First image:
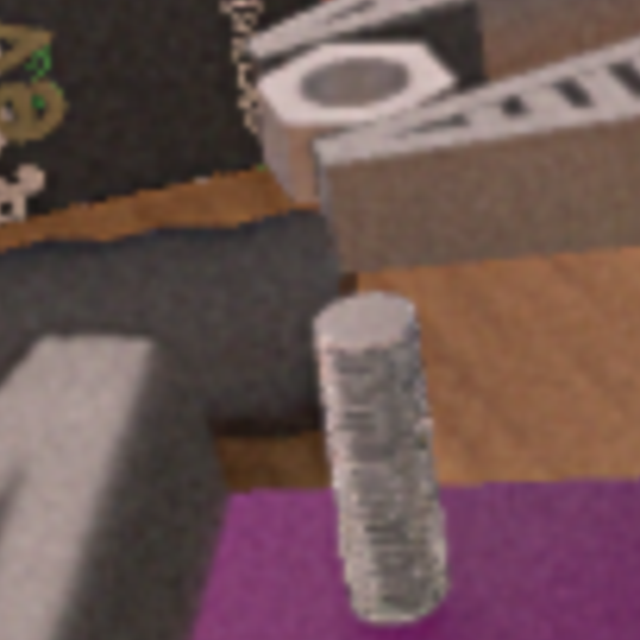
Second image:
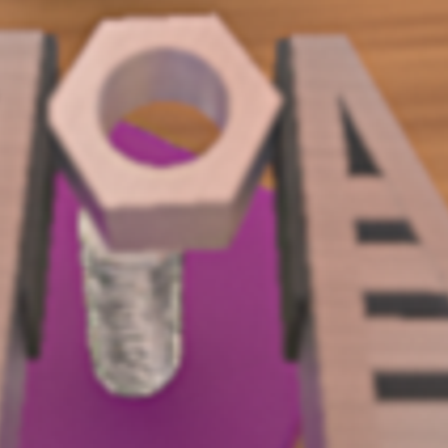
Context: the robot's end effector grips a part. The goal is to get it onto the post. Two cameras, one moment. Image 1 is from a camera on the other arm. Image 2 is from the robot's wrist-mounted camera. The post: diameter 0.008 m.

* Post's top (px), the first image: (365,317)
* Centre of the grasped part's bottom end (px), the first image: (362,162)
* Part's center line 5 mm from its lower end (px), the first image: (357,103)
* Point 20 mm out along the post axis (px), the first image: (337,79)
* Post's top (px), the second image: (132,216)
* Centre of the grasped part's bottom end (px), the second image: (165,158)
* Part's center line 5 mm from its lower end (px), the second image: (163,119)
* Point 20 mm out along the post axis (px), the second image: (128,66)
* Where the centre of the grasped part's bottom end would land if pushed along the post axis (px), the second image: (164,238)
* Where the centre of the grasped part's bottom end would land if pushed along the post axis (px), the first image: (378,297)
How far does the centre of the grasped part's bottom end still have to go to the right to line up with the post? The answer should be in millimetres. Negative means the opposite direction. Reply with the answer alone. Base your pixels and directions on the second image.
-2.4
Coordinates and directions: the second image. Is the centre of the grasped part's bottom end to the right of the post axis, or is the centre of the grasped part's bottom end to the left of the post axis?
Right
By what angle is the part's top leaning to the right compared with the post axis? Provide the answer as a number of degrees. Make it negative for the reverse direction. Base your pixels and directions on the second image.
-2
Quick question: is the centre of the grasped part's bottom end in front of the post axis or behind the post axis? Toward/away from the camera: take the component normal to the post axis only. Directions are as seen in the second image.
In front
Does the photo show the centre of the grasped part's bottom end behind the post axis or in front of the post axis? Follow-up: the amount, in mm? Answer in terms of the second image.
1.7 mm in front
